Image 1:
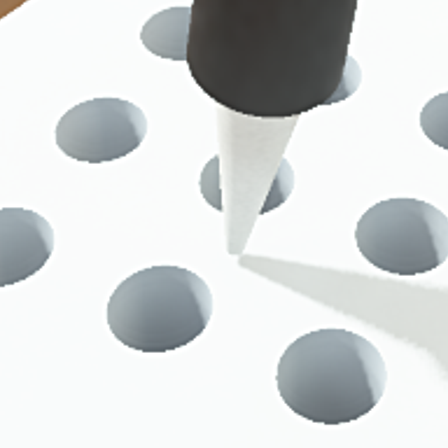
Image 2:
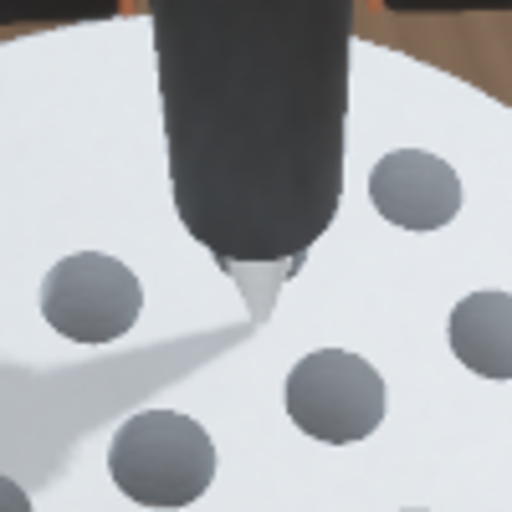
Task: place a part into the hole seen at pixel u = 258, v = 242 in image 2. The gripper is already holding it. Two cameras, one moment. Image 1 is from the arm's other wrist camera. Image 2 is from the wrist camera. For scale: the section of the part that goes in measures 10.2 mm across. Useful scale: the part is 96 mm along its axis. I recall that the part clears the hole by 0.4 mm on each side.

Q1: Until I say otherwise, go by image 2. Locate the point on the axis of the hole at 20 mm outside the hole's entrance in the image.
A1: (284, 144)
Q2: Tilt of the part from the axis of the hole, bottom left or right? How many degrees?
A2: Right, 7 degrees
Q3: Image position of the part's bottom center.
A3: (260, 317)
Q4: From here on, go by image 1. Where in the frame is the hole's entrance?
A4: (160, 307)
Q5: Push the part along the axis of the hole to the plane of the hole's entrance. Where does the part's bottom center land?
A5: (235, 257)
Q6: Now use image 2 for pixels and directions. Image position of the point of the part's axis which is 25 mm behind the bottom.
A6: (257, 206)
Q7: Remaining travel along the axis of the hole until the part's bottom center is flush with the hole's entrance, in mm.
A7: 1.5 mm
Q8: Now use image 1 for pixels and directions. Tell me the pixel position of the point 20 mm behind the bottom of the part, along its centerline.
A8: (255, 120)
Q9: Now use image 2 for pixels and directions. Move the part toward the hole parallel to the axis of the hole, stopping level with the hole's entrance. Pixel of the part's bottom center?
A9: (259, 323)
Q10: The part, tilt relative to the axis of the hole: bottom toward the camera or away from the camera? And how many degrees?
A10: Away, 4 degrees
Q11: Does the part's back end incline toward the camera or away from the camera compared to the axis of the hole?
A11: Toward
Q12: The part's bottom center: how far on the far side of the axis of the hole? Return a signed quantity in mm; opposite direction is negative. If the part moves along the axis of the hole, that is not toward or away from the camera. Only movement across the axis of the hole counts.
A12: -9.6
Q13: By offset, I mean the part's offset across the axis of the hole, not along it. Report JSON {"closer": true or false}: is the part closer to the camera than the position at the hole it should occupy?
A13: {"closer": true}
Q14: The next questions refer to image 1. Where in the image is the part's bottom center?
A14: (234, 247)
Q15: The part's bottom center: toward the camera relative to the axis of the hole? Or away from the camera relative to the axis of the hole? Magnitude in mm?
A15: Away, 5.6 mm
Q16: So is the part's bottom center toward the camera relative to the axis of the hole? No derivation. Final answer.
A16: No
